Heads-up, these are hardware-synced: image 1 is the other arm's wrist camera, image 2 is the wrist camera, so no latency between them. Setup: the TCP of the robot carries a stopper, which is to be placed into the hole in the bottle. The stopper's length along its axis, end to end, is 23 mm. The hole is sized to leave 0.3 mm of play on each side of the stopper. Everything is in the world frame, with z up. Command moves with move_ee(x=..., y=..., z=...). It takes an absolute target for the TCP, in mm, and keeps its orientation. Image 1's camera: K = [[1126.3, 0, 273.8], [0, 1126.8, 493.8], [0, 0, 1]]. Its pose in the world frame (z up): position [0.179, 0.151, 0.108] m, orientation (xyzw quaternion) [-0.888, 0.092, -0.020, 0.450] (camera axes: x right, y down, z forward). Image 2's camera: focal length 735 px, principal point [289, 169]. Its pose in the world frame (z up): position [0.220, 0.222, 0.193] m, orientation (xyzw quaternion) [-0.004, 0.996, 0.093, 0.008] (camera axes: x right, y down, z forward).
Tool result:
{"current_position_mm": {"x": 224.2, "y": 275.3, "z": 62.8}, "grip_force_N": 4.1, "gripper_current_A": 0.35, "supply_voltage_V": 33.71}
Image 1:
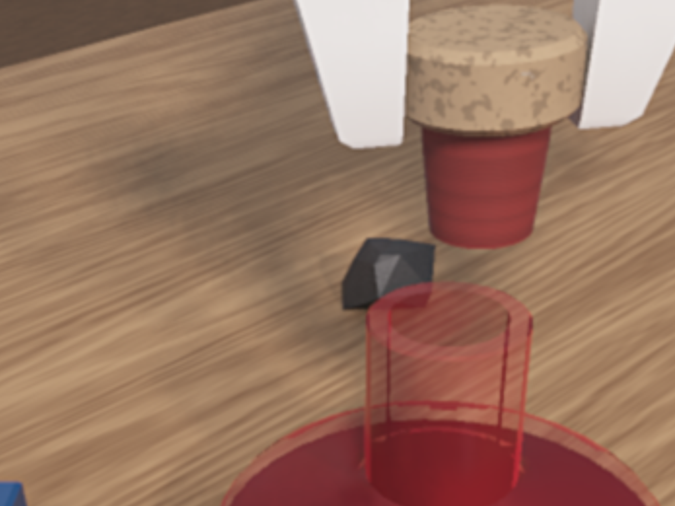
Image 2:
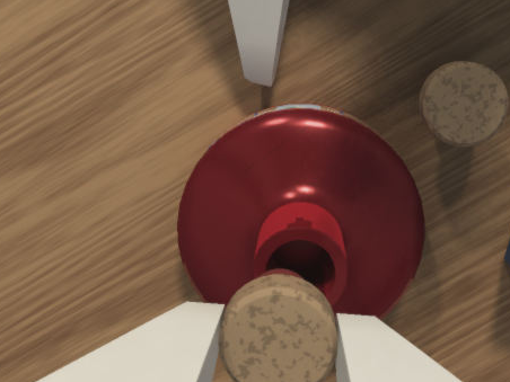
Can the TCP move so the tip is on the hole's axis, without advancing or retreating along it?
move_ee(x=220.2, y=273.8, z=62.8)

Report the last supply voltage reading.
33.71 V
